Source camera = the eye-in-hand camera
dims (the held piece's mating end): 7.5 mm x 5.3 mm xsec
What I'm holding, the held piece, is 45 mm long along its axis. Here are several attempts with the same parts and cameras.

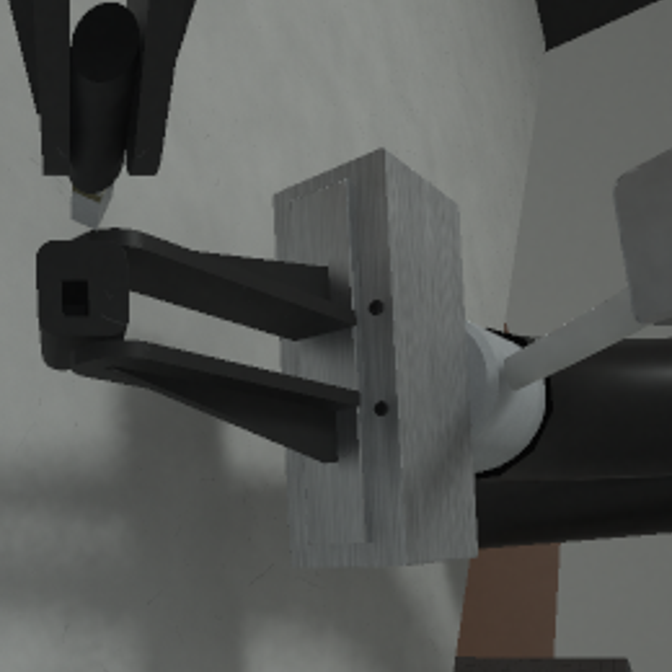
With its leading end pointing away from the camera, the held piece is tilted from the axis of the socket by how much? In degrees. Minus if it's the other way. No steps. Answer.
-1.0

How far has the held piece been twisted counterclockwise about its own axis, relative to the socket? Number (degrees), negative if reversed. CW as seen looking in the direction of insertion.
-25.5

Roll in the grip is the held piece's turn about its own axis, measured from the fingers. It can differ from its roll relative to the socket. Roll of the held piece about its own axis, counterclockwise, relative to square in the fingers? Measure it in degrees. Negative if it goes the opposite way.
-25.5

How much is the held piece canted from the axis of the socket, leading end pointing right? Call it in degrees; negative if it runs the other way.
0.1

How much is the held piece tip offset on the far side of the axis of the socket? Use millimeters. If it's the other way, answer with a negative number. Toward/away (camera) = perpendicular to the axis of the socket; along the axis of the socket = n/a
8.1
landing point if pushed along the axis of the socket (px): [86, 263]

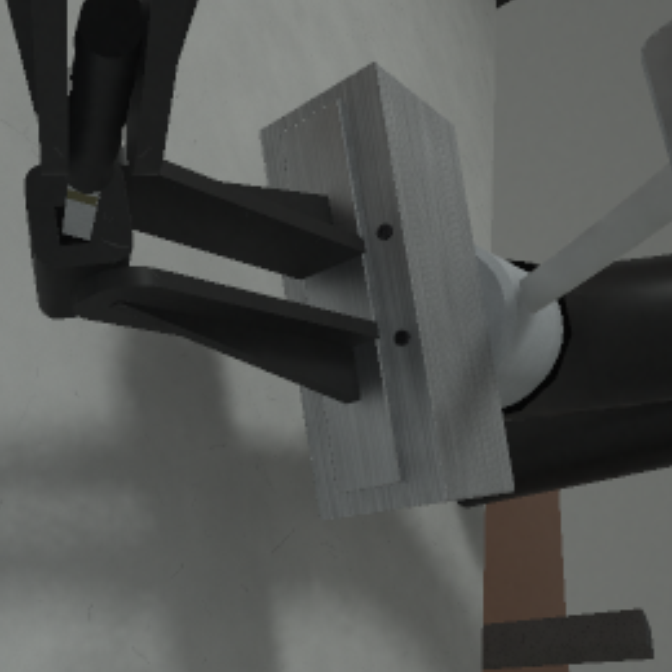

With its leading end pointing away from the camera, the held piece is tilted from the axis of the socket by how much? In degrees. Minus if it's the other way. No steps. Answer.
-7.1

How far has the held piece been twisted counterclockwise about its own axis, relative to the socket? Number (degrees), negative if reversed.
-20.6

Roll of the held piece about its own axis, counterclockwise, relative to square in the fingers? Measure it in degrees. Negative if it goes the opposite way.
-14.5

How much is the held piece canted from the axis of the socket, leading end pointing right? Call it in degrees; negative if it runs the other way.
-3.7

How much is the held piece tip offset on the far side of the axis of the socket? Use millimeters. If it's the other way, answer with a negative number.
-4.4
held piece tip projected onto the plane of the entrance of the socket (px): [78, 246]

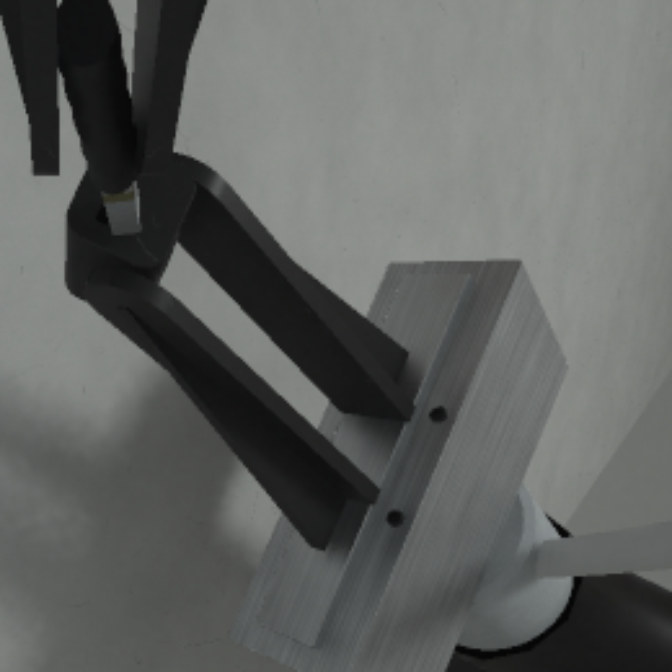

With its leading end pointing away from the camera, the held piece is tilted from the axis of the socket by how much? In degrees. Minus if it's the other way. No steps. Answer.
-2.9

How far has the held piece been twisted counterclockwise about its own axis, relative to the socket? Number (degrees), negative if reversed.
26.8

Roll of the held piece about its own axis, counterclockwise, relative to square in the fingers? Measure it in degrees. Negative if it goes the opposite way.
-0.6

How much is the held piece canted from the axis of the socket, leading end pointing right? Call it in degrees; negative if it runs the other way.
12.9

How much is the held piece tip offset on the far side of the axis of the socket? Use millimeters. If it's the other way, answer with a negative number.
-2.0
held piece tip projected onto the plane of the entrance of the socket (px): [125, 219]

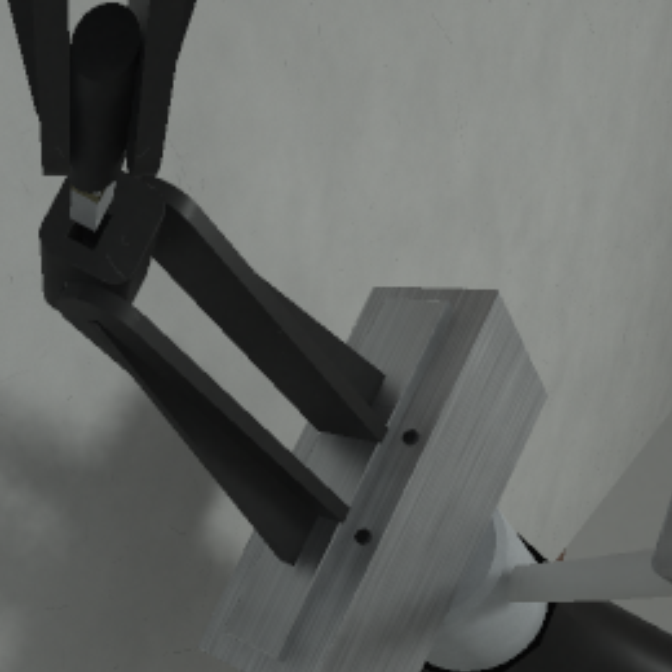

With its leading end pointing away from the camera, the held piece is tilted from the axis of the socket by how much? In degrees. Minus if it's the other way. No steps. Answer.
-0.1

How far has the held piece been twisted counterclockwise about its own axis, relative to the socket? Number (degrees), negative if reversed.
0.0

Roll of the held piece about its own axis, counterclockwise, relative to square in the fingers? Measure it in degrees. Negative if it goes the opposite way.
-29.5

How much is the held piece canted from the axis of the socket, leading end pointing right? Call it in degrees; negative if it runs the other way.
-0.1

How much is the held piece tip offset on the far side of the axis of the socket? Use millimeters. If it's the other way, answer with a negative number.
0.0
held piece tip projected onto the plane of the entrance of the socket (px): [90, 225]

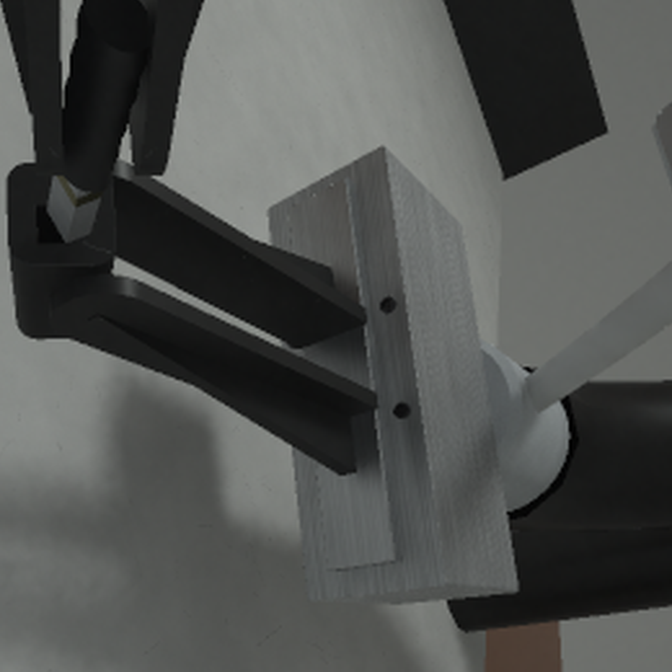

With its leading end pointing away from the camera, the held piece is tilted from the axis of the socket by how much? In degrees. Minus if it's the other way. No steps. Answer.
-0.7

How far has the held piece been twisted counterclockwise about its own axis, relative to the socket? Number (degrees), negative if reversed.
26.6

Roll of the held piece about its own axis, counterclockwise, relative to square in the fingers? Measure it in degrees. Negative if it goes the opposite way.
26.7

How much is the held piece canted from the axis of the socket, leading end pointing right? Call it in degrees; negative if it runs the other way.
-7.1

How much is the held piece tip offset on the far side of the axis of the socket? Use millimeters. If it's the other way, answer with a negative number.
-1.7
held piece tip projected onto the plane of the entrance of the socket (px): [68, 232]

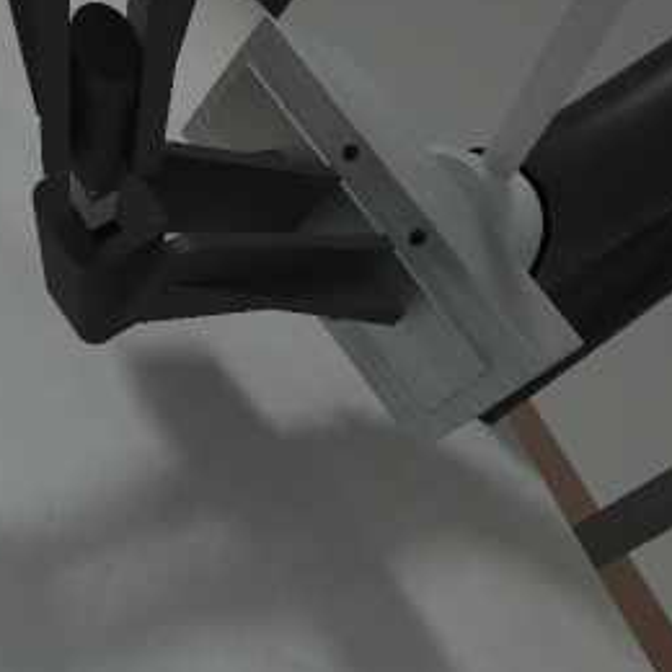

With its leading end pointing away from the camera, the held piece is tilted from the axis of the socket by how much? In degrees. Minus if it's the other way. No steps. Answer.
8.9

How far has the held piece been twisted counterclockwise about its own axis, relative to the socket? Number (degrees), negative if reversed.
-2.1

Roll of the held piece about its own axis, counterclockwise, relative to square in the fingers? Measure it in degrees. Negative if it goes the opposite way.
27.7

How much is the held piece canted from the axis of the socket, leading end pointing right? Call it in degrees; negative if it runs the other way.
-3.2

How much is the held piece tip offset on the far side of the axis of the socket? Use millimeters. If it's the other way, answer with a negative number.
2.1
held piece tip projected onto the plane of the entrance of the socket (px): [91, 211]

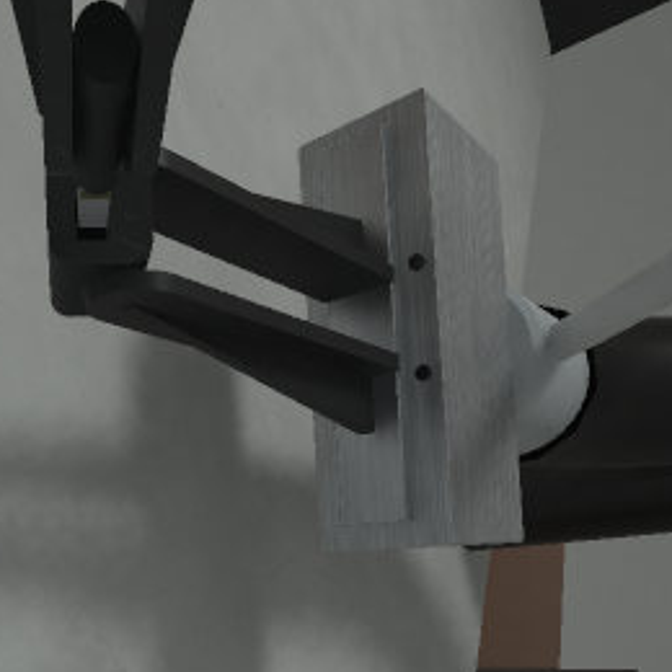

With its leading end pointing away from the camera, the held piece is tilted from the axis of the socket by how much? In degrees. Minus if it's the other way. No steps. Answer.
0.0

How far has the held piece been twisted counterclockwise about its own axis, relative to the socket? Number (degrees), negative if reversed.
0.0

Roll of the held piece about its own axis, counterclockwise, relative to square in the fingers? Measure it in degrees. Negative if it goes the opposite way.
0.0

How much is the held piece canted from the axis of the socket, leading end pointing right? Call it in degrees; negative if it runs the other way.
0.0

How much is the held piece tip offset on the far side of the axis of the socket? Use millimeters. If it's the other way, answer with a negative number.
0.0
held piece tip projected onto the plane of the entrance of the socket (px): [90, 219]

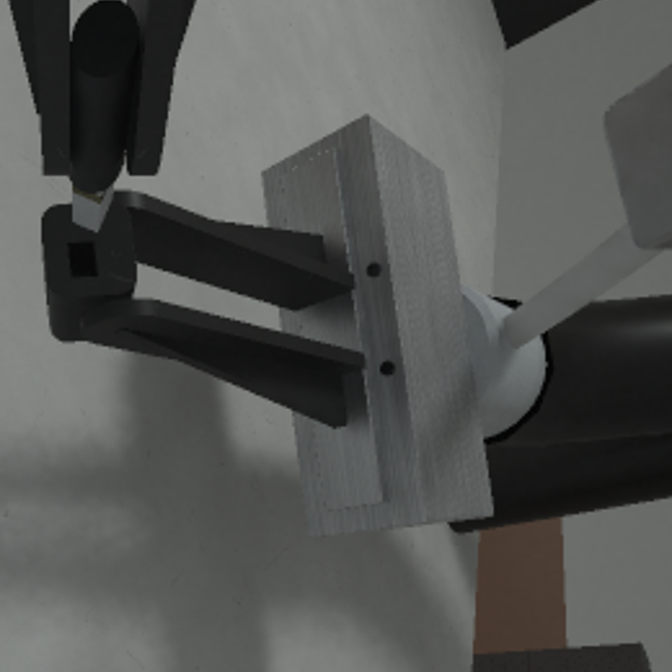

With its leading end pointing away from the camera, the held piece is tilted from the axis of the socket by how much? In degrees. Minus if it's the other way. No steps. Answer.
0.0

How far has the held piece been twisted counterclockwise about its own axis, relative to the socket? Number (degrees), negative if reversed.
-28.6

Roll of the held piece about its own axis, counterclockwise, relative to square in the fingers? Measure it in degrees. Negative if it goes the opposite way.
-24.6

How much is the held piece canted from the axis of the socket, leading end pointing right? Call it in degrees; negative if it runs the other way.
0.0

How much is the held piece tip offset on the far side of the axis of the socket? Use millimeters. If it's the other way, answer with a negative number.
-2.9
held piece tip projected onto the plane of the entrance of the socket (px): [87, 272]
